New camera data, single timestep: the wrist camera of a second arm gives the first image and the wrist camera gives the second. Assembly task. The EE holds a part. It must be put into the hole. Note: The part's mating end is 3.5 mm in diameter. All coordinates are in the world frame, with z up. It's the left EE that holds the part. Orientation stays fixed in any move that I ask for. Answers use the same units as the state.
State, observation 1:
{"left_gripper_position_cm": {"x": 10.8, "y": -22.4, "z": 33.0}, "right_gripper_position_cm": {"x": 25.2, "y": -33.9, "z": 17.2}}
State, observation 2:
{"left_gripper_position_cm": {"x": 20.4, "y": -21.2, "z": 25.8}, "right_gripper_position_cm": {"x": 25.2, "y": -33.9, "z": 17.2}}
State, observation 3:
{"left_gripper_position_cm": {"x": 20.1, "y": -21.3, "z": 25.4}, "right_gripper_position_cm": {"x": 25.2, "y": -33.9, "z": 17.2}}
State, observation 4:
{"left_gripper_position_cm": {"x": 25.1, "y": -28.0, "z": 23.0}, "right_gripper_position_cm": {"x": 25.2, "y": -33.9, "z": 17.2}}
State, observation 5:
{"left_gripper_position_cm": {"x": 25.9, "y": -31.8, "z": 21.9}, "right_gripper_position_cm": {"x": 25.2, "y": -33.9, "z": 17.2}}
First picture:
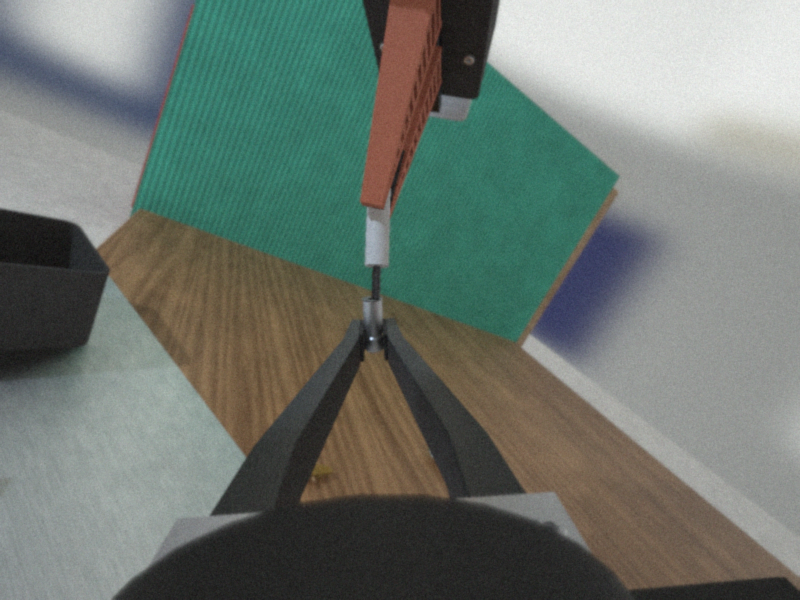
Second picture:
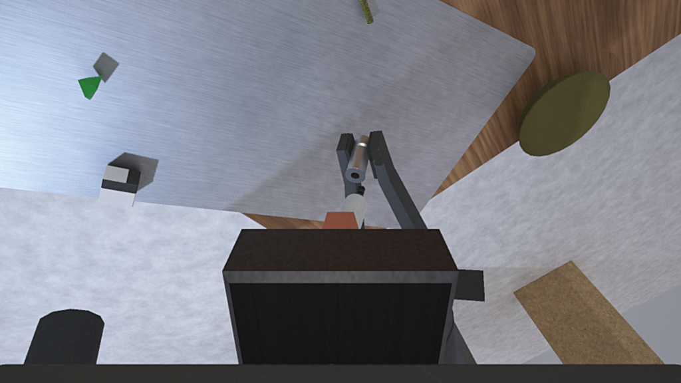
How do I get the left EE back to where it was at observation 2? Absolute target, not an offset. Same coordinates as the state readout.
{"x": 20.4, "y": -21.2, "z": 25.8}
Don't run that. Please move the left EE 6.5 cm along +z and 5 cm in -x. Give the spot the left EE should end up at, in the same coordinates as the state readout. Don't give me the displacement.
{"x": 20.9, "y": -31.8, "z": 28.4}
